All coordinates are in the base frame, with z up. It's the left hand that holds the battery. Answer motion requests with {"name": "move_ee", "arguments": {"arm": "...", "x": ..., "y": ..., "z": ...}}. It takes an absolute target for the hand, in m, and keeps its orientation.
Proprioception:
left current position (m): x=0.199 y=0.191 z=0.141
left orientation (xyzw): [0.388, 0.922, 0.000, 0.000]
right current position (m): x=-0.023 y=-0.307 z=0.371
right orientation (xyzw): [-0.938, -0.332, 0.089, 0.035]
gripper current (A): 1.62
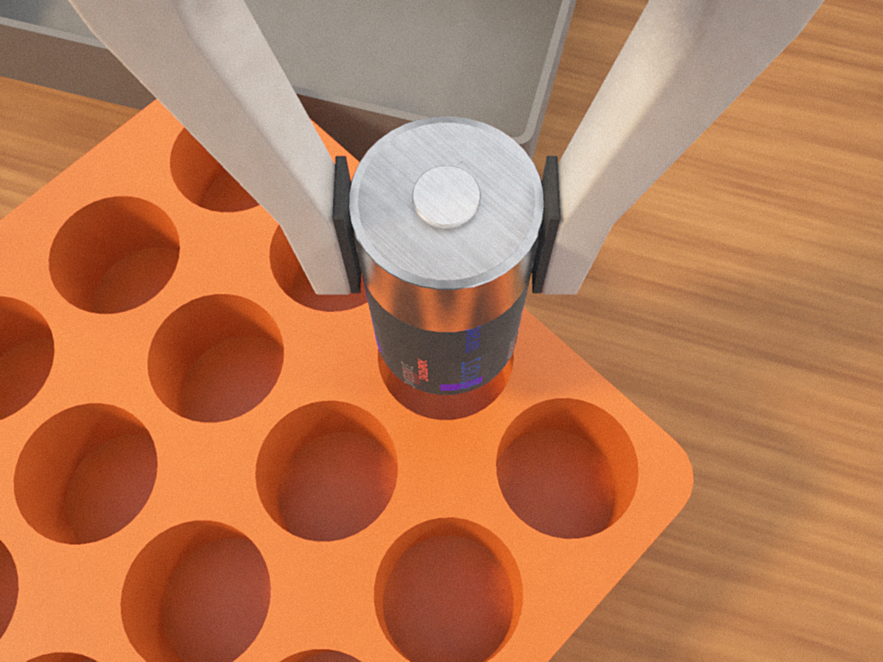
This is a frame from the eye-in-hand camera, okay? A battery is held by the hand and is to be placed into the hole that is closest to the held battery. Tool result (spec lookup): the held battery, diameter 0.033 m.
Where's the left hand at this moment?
x=0.199 y=0.191 z=0.141
